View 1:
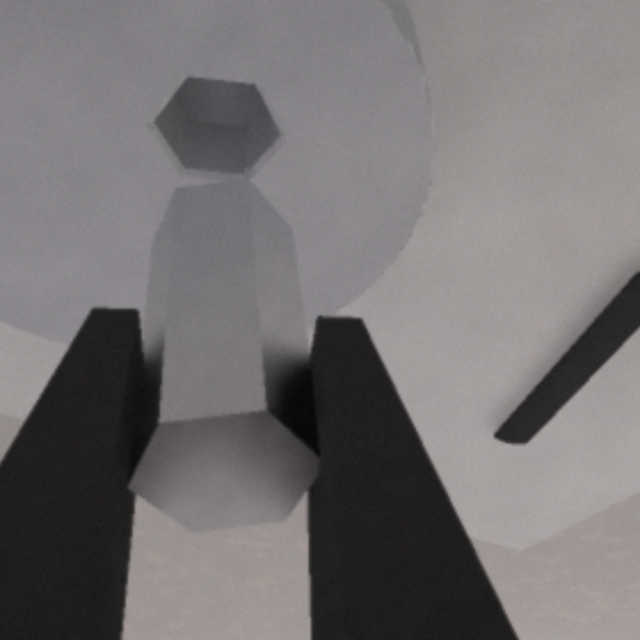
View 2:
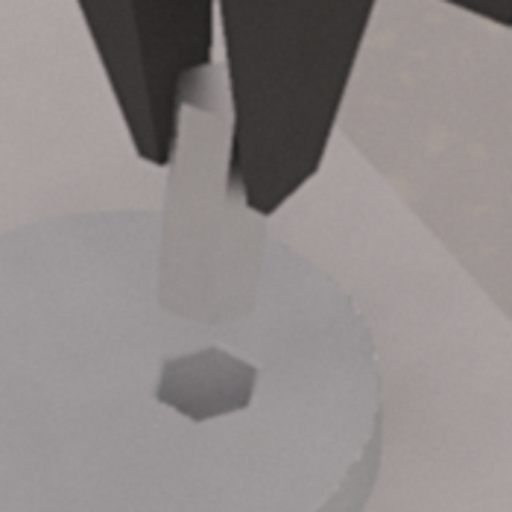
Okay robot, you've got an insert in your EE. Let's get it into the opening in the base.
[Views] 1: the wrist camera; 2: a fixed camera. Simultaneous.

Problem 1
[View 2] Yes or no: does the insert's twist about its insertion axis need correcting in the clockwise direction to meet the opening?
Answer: Yes
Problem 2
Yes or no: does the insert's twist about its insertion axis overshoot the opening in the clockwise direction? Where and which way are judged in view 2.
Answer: No
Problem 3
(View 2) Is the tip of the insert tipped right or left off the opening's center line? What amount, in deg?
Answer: Left, 10°
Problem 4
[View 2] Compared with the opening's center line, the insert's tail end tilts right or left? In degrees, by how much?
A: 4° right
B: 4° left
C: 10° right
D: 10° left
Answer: C
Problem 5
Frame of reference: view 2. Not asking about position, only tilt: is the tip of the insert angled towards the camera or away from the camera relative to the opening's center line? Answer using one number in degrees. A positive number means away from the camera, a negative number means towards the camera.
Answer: -7
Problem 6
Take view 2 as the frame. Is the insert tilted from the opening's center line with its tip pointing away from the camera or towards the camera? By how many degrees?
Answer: Towards, 7°
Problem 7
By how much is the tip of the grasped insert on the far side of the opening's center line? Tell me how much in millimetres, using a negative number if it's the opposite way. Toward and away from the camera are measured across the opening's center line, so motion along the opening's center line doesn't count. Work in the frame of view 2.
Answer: -1
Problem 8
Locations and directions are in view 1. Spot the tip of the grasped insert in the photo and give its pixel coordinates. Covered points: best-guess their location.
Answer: (221, 237)
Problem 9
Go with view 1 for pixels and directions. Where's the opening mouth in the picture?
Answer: (217, 132)
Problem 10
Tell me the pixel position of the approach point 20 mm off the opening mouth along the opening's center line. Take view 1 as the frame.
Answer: (211, 213)
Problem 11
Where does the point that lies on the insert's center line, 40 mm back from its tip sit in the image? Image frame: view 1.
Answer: (225, 433)
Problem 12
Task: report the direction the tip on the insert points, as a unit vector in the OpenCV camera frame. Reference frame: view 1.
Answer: [-0.07, -0.65, 0.75]
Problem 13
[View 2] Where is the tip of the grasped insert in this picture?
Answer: (205, 294)
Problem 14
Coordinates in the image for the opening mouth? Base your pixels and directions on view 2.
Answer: (206, 380)
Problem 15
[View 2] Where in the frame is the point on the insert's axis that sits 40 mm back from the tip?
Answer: (226, 118)
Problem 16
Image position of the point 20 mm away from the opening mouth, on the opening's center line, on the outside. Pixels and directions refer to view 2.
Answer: (200, 306)
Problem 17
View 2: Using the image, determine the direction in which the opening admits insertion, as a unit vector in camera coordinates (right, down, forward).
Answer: [0.03, 0.67, 0.74]
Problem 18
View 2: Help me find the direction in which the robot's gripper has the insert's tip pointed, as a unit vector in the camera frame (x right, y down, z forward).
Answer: [-0.13, 0.76, 0.64]
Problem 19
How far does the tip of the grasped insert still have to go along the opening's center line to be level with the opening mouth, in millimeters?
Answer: 25 mm
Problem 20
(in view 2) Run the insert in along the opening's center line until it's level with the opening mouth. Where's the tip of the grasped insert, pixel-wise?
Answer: (212, 385)
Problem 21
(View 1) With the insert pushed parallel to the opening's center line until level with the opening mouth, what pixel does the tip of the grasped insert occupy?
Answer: (228, 134)
